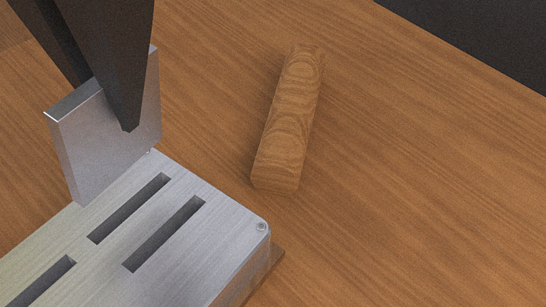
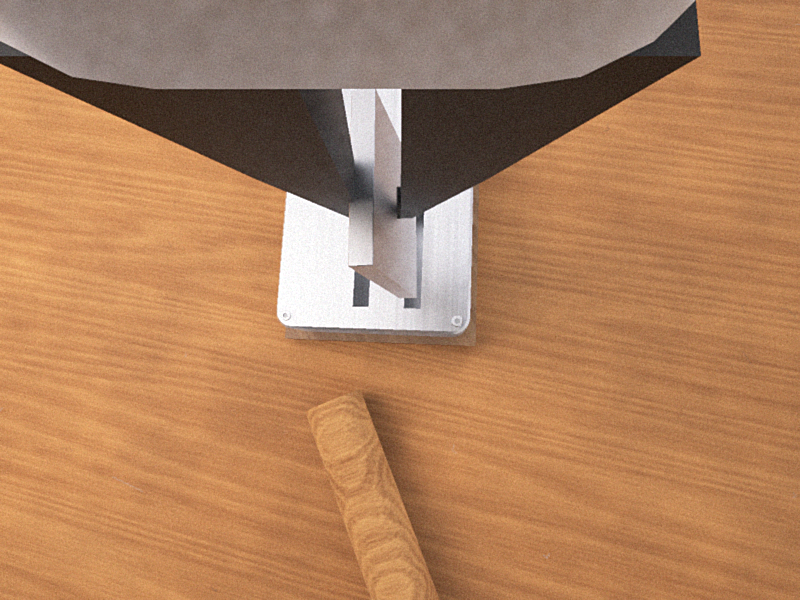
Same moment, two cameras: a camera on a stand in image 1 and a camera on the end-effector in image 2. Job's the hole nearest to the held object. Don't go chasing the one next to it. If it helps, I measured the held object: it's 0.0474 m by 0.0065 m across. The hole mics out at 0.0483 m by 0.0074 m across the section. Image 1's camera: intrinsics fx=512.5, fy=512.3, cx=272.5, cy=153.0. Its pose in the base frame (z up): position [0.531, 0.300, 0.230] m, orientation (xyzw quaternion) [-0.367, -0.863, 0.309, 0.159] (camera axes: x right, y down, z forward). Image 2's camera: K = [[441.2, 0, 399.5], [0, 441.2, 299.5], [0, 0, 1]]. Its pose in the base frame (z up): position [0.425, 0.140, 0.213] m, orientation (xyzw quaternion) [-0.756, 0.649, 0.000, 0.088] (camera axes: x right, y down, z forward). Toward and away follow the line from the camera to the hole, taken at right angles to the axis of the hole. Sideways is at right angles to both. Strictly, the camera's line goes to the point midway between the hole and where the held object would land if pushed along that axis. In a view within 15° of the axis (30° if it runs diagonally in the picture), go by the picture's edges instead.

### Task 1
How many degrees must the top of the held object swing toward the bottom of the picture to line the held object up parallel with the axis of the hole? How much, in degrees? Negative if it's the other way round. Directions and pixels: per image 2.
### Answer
0
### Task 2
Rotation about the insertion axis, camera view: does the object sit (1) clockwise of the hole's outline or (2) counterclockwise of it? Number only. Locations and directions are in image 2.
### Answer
2
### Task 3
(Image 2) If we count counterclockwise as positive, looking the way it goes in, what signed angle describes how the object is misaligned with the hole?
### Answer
3°
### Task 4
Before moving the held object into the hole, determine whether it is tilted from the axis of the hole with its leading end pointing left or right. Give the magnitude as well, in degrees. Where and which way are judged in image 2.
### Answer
right, 7 degrees
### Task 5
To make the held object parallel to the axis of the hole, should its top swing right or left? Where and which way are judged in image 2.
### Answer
right
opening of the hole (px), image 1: (131, 206)
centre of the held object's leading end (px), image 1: (119, 167)
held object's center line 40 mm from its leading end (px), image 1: (109, 106)
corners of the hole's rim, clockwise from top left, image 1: (85, 236), (161, 171), (171, 178), (97, 245)
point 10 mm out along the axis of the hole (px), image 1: (127, 194)
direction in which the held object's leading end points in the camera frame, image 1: [-0.14, 0.59, 0.80]
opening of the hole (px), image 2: (414, 254)
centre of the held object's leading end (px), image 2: (407, 235)
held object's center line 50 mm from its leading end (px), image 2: (368, 183)
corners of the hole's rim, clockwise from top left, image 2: (408, 201), (424, 201), (420, 308), (403, 308)
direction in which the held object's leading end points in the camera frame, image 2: [0.23, 0.14, 0.96]
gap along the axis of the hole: 30 mm
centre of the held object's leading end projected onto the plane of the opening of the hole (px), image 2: (414, 254)
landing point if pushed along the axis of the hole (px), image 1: (131, 206)
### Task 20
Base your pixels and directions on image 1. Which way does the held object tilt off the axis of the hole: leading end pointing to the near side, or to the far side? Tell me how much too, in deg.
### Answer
far side, 6 degrees
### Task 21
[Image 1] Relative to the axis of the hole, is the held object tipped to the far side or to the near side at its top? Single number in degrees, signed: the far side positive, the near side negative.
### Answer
-6
